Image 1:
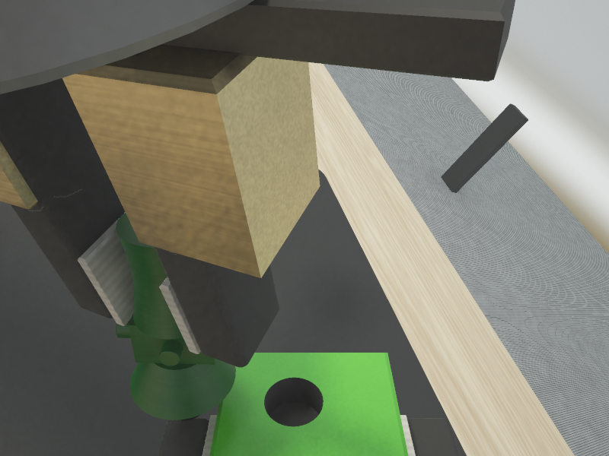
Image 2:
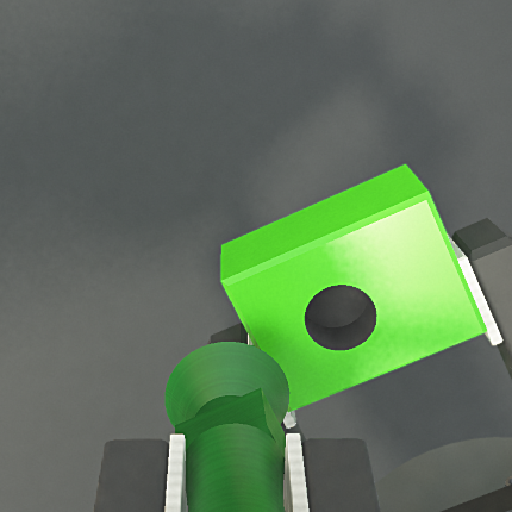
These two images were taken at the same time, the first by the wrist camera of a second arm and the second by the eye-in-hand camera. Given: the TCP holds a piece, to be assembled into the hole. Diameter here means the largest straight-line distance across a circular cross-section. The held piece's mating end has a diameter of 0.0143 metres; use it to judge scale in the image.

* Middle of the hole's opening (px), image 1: (293,400)
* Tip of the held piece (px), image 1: (187,402)
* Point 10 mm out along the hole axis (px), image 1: (293,374)
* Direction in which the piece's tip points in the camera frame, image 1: [-0.04, 0.85, 0.53]
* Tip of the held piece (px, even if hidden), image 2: (225,371)
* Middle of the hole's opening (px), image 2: (340,318)
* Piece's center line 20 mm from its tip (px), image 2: (229,426)
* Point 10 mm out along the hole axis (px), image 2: (347,341)
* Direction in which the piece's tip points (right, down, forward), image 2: [-0.04, -0.25, 0.97]
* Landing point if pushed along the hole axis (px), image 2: (225,370)
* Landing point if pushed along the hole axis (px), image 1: (187,403)
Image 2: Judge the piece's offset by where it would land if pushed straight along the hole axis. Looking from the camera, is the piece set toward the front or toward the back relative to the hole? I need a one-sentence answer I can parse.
It is set toward the back.
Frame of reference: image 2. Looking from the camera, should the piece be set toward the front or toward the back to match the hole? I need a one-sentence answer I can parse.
It should be set toward the front.
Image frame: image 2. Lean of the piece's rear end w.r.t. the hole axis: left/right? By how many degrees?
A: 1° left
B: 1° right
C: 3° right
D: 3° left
C
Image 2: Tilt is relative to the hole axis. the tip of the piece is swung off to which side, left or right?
left
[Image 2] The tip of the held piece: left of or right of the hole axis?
Left
